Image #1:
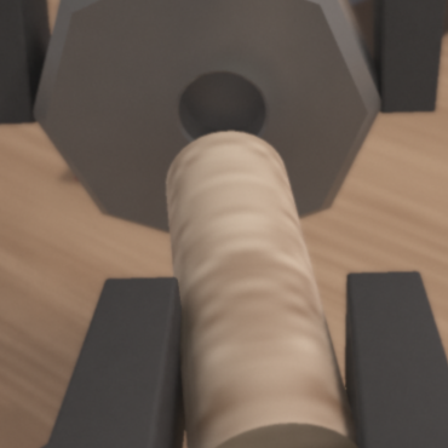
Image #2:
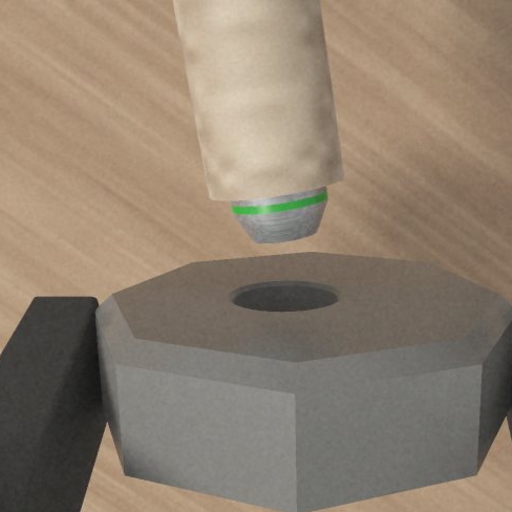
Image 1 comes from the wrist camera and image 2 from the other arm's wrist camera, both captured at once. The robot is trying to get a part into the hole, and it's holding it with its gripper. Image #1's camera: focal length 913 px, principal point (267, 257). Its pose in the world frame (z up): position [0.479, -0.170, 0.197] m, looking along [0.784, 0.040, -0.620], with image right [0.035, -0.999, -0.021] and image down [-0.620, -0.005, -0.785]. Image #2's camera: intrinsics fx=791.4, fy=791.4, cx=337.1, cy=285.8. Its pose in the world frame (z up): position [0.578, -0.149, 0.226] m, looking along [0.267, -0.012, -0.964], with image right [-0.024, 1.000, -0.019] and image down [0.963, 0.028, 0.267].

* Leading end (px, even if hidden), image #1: (222, 160)
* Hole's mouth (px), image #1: (222, 113)
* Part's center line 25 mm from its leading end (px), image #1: (239, 258)
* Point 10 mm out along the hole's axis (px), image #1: (218, 147)
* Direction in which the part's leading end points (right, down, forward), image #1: [-0.13, -0.61, 0.78]
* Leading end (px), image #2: (285, 235)
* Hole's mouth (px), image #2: (285, 295)
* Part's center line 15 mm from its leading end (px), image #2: (267, 124)
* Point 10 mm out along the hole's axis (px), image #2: (284, 221)
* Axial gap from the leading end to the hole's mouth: 7.3 mm
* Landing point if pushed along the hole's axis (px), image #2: (286, 286)
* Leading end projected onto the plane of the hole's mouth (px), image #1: (224, 136)
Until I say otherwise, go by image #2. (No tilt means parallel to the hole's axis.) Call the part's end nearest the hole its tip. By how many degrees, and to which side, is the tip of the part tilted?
8° to the right
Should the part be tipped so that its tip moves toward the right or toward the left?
Its tip should move toward the left.
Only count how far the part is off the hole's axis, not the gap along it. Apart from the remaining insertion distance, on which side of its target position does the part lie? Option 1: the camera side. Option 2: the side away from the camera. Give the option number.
2
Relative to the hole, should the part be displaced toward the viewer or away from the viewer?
Toward the viewer
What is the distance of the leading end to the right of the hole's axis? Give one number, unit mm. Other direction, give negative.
0.1
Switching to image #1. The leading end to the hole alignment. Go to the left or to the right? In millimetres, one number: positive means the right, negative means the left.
-0.8
